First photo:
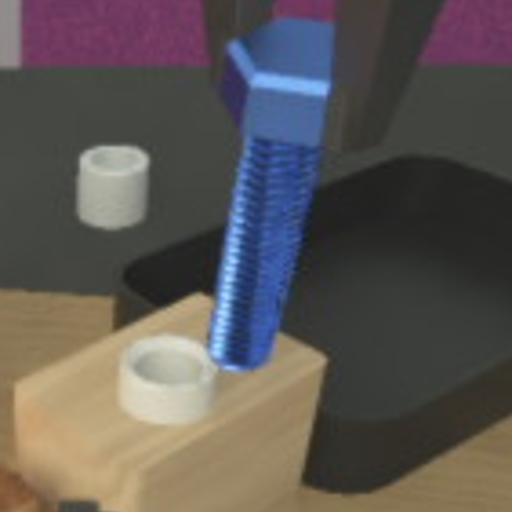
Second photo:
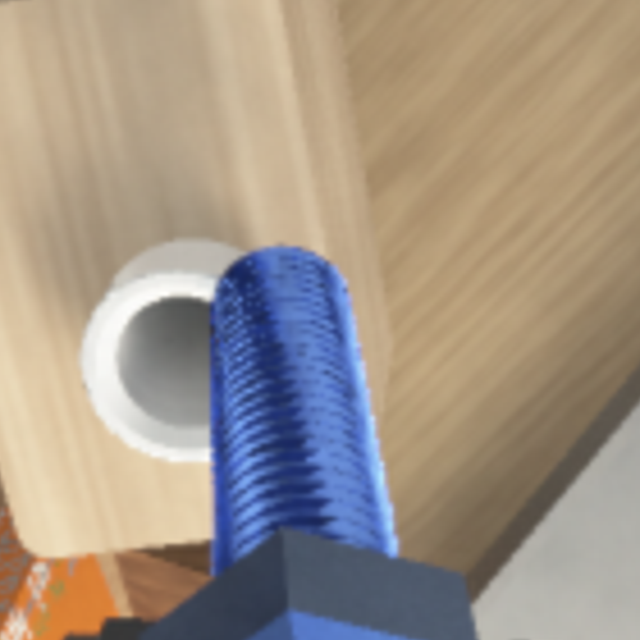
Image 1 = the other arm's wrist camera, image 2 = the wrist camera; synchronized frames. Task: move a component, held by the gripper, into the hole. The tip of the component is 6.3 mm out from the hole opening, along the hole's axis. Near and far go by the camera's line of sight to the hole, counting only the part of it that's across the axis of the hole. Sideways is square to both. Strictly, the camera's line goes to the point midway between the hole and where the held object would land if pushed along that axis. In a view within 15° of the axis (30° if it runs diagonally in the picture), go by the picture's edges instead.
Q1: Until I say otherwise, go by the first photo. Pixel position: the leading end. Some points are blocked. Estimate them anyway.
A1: (237, 351)
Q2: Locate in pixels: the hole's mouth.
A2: (169, 361)
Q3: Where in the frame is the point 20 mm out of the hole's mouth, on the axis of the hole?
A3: (176, 292)
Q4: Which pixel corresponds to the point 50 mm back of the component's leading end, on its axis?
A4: (275, 176)
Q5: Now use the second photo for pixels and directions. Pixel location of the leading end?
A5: (279, 306)
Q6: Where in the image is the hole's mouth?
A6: (182, 369)
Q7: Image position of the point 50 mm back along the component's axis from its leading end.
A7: (305, 560)
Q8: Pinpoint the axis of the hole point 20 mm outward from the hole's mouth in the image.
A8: (151, 442)
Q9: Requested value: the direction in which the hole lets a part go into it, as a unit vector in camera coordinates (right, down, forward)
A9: [0.05, -0.51, 0.86]
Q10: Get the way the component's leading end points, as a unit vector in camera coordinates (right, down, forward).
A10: [-0.11, -0.58, 0.80]
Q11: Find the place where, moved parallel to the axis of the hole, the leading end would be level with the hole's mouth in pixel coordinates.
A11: (286, 287)
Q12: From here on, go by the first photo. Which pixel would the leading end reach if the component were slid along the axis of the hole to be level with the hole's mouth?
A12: (234, 372)
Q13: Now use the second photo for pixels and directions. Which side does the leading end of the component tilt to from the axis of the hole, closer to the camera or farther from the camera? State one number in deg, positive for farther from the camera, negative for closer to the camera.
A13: -1.2
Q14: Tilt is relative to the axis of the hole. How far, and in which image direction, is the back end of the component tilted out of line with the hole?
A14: 10.4° to the right
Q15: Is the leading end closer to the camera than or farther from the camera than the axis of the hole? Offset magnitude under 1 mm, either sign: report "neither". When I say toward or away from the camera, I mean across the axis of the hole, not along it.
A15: closer
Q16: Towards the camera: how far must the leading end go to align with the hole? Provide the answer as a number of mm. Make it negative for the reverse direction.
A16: -14.5
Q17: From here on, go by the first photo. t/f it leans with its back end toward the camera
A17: true
